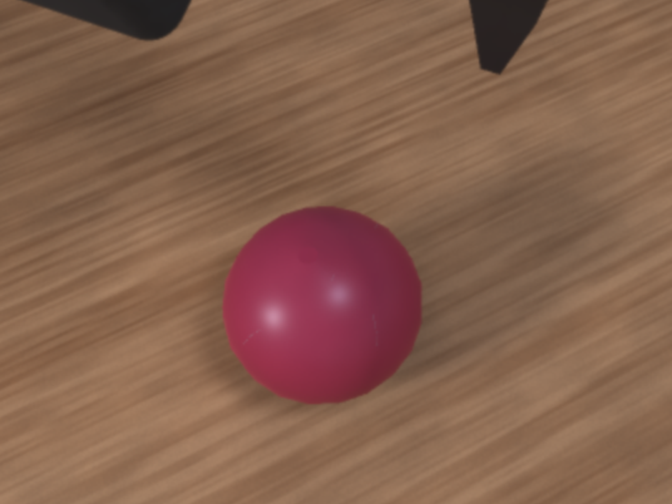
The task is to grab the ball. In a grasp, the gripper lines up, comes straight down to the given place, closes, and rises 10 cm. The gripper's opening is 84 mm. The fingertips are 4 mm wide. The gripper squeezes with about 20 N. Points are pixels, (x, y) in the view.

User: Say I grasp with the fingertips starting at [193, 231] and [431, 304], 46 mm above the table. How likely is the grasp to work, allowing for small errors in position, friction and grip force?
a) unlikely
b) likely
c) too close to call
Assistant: c
